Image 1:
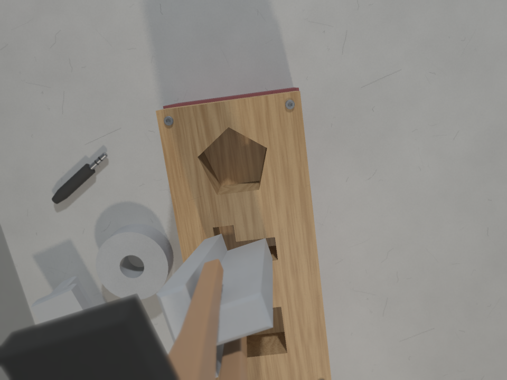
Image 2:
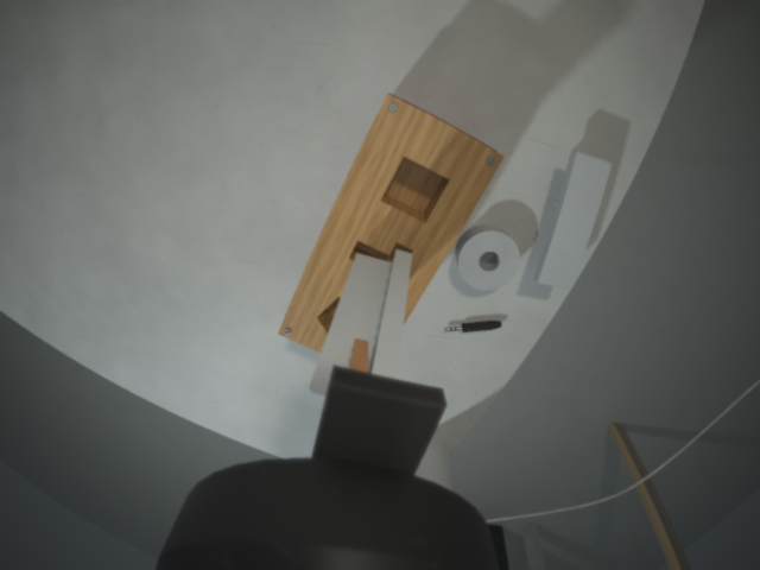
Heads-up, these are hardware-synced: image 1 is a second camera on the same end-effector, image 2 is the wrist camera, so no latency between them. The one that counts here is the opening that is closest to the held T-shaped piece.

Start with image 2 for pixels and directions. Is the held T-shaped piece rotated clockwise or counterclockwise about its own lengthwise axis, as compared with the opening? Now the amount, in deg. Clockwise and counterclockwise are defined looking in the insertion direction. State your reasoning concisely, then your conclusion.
Across its tip, its midline runs from (357, 260) to (403, 273)
Matched to the opening, that would run from (358, 256) to (401, 277)
So it's rolled about 12° counterclockwise
Final answer: Counterclockwise, 12°
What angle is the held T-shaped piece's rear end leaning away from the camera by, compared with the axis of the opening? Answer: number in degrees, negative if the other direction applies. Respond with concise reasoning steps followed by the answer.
Tip at (380, 267)
50 mm back along its center line: (366, 324)
If it were straight, that would be at (374, 311)
The difference has a component of 15.0 px away from the camera
At about 1.9 px/mm, that's 15.0 / 1.9 = 7.9 mm
Its rear end leans asin(7.9 / 50) = 9° that way, so its tip points toward the camera
Final answer: 9
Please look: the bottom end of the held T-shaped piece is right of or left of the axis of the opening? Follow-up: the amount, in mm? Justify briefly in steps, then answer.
Tip at (380, 267), opening at (377, 261)
Gap along the axis ≈ 6.1 mm
Pushed straight in, it lands at (380, 262)
Its miss has a component of 4.0 px right
Scale that way ≈ 1.74 px/mm
Offset = 4.0 / 1.74 = 2.3 mm
Final answer: Right, 2.3 mm
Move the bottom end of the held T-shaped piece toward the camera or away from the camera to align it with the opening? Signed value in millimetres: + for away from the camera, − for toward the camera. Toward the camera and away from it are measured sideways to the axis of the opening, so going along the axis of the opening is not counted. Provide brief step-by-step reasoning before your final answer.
Image 2: tip at (380, 267), opening at (377, 261)
Image 1: tip at (241, 257), opening at (246, 252)
Let g be the gap along the axis, d the offset away from image 2's camera, and s the offset to the right in image 2
s ≈ 2.3 mm
In image 2 it looks 3.0 mm out along the axis: 0.38 g + 0.92 d - 0.01 s = 3.0
In image 1 it looks 2.7 mm out along the axis: 0.35 g - 0.8 d + 0.49 s = 2.7
Solving: g = 6.2 mm, d = 0.7 mm
Final answer: -0.7
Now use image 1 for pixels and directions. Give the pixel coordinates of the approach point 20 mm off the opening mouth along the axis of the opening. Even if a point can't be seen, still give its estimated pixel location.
(245, 267)
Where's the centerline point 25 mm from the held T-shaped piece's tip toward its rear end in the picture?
(237, 268)
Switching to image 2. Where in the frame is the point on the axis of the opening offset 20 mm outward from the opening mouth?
(374, 275)
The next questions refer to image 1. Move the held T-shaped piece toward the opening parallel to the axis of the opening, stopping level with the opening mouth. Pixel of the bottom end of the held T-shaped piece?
(242, 252)
